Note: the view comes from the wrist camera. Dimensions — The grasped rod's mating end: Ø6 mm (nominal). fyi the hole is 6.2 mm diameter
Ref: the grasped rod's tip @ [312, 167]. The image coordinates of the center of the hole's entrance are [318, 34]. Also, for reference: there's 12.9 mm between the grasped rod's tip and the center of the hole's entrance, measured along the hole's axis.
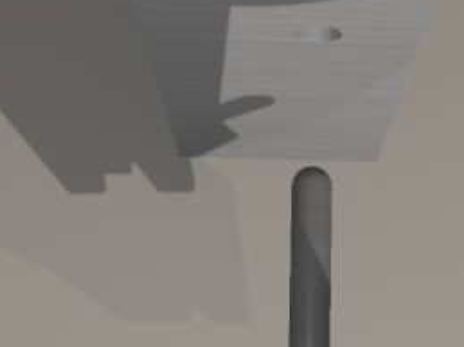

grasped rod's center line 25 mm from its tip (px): [309, 336]
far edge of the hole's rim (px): [317, 42]
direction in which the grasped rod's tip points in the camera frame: [0.02, -1.00, 0.07]
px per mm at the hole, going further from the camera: 2.8
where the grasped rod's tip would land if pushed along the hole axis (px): [313, 81]
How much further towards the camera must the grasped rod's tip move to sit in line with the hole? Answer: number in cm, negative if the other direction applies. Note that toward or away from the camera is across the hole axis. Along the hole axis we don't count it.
+1.9
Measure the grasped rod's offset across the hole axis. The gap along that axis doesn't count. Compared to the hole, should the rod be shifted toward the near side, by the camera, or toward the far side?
Toward the near side, 19 mm.
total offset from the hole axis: 1.9 cm
